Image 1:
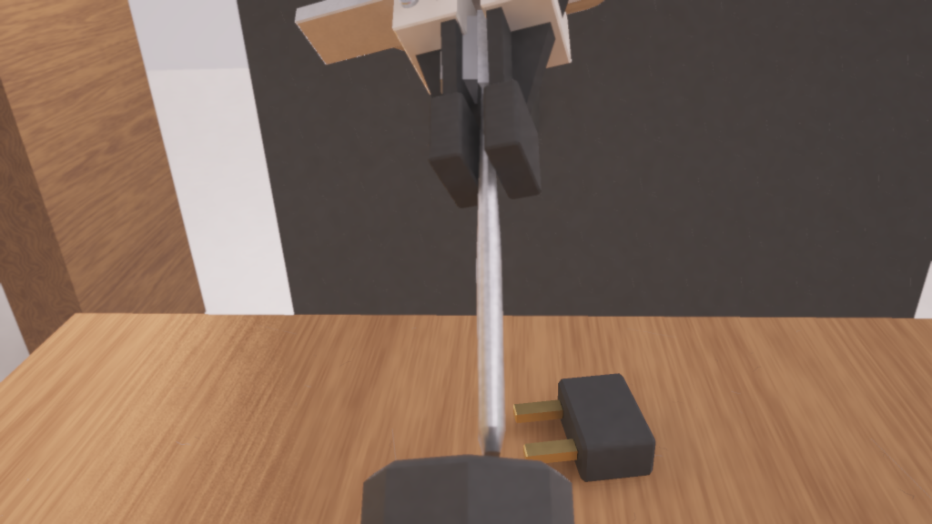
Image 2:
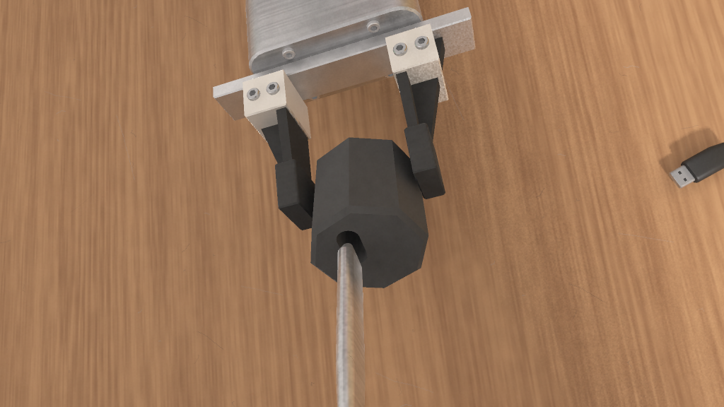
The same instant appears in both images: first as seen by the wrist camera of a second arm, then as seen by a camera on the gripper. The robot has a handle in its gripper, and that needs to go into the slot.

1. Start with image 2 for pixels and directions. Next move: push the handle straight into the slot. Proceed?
No. Move the handle 0.9 mm further from the camera. Then guide it straight in.
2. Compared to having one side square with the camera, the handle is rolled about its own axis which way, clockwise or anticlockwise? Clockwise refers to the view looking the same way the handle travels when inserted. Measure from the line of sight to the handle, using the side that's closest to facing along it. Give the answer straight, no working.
Anticlockwise
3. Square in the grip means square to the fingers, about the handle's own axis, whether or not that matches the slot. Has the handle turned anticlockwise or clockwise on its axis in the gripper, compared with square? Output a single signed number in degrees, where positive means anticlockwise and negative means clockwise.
19
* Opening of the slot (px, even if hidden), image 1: (490, 470)
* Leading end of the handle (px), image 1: (491, 455)
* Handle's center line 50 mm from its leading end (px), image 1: (487, 226)
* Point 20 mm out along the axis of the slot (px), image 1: (488, 368)
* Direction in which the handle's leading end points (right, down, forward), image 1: [0.00, 0.89, -0.46]
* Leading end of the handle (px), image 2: (350, 251)
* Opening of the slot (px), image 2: (352, 247)
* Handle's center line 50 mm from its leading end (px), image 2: (350, 398)
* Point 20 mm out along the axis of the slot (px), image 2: (352, 296)
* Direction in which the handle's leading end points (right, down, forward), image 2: [-0.02, -0.66, 0.76]
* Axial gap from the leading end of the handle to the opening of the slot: 2.5 mm
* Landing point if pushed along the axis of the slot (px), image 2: (350, 245)
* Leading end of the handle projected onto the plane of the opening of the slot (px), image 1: (492, 469)
